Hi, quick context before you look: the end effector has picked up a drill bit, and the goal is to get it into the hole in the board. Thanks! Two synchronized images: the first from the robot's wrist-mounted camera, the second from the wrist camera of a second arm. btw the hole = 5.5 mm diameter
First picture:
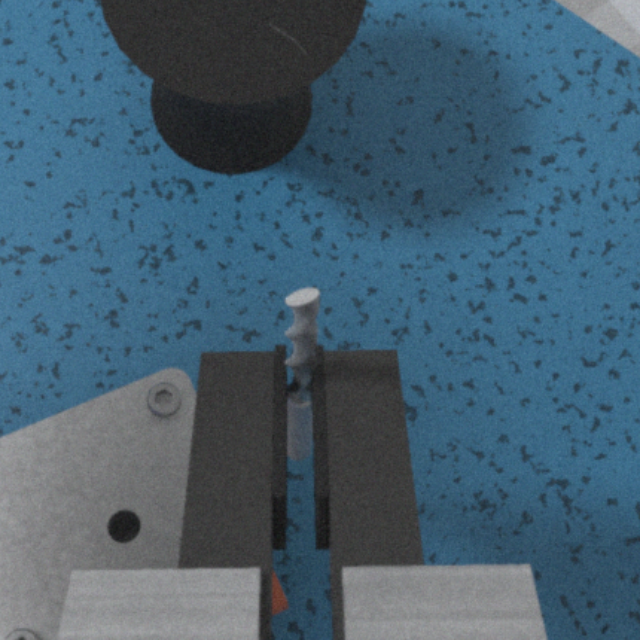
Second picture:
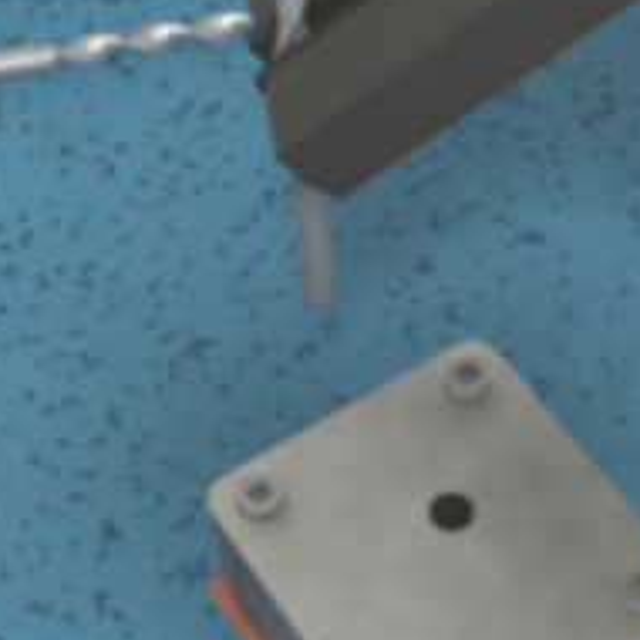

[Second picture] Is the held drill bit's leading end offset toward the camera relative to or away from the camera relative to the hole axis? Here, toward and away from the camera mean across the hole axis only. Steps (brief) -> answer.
The second picture: leading end at (319, 294), hole at (451, 512)
The first picture: leading end at (298, 449), hole at (124, 526)
Let g be the gap along the axis, d the offset away from the second picture's camera, and s the offset to the right in the second picture
s ≈ -13.3 mm
In the second picture it looks 26.3 mm out along the axis: 0.54 g + 0.84 d + 0.05 s = 26.3
In the first picture it looks -3.6 mm out along the axis: 0.27 g - 0.57 d - 0.78 s = -3.6
Solving: g = 6.8 mm, d = 27.7 mm
Final answer: away
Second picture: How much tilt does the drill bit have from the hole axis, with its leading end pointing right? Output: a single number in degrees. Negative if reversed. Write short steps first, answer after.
Leading end at (319, 294)
30 mm back along its center line: (298, 101)
If it were straight, that would be at (295, 104)
The difference has a component of 3.2 px right
At about 9.67 px/mm, that's 3.2 / 9.67 = 0.3 mm
Its tail end leans asin(0.3 / 30) = 1° that way, so its leading end points left
Final answer: -1
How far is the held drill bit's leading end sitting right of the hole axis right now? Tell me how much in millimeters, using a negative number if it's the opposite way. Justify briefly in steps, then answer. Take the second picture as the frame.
Leading end at (319, 294), hole at (451, 512)
Gap along the axis ≈ 6.7 mm
Pushed straight in, it lands at (324, 330)
Its miss has a component of 111.8 px left
Scale that way ≈ 8.41 px/mm
Offset = 111.8 / 8.41 = 13.3 mm
Final answer: -13.3
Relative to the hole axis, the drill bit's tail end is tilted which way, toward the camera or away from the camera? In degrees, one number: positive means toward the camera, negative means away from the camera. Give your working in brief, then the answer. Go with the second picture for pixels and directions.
If it were straight, the drill bit would be seen about 40° from end-on
It's seen about 41° from end-on
Its tail end leans 41 - 40 = 1° away from the camera, so its leading end points toward the camera
Final answer: -1
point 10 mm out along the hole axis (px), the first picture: (115, 511)
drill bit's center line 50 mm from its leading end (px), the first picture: (301, 337)
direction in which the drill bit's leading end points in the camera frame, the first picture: [-0.02, 0.44, 0.90]
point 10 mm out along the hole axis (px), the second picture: (450, 463)
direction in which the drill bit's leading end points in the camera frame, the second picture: [0.08, 0.43, 0.90]
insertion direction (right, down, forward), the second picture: [0.09, 0.42, 0.90]
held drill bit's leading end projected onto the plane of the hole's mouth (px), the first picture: (298, 460)
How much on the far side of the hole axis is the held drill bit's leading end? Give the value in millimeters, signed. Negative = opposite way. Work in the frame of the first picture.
+2.7
